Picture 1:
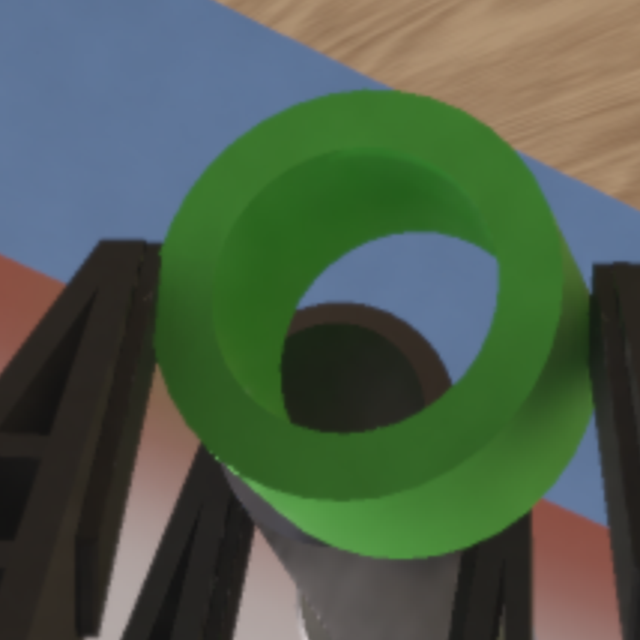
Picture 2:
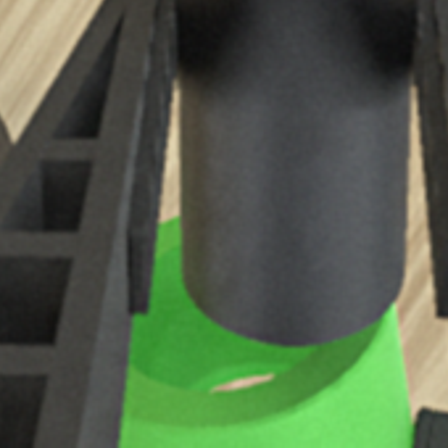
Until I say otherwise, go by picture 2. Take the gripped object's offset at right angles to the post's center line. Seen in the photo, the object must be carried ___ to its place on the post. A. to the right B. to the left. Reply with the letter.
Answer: A
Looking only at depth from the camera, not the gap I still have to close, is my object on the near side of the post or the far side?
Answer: It's on the far side.
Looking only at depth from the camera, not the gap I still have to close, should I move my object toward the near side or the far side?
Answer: Toward the near side.
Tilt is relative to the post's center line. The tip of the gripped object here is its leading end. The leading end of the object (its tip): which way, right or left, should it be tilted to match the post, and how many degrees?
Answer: Right, 8.5°
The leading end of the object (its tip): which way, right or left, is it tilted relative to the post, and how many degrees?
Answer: Left, 8.5°
